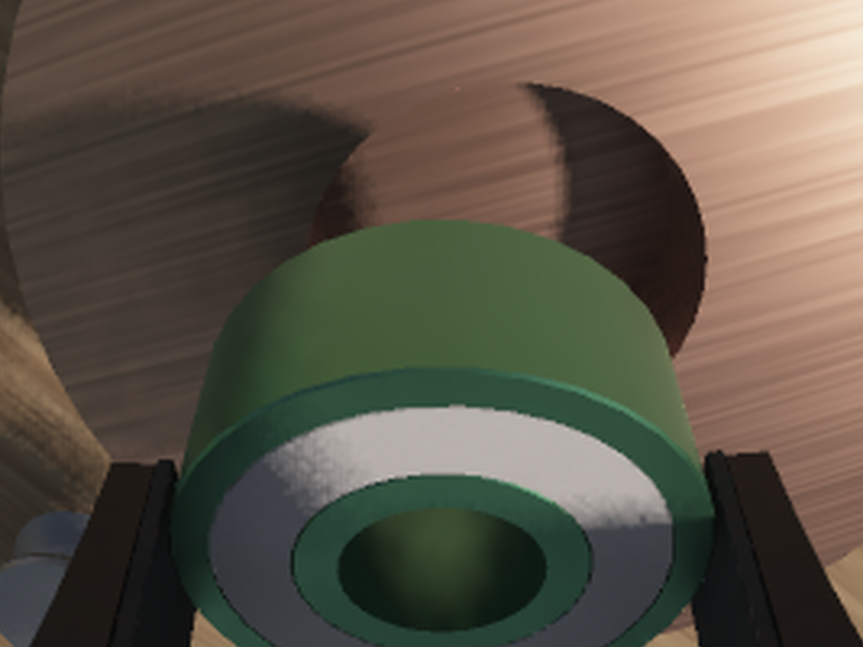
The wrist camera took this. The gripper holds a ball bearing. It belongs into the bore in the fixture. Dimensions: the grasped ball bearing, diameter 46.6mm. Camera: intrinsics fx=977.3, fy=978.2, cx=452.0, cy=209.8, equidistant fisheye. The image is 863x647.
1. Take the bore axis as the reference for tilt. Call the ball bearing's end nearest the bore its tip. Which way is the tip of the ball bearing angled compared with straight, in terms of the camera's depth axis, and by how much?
Toward the camera, 9°
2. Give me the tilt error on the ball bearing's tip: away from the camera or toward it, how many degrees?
Toward the camera, 9°
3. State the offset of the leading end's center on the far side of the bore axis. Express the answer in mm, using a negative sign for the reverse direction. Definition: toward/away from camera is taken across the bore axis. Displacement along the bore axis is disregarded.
3.8
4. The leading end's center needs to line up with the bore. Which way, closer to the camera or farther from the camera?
closer
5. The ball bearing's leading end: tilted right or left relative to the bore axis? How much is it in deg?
right, 1 degree
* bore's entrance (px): (508, 280)
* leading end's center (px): (440, 419)
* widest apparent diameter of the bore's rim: 402 px
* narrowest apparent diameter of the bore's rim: 359 px
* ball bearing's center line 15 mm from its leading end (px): (441, 537)
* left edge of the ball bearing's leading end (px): (212, 431)
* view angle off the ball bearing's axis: 44 degrees
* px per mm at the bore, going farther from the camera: 7.7
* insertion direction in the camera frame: [-0.02, -0.38, 0.92]
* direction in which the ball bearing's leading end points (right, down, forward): [-0.02, -0.52, 0.85]
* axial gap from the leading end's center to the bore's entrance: 21.5 mm
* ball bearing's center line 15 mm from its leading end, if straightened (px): (442, 518)
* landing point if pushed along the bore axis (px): (438, 315)
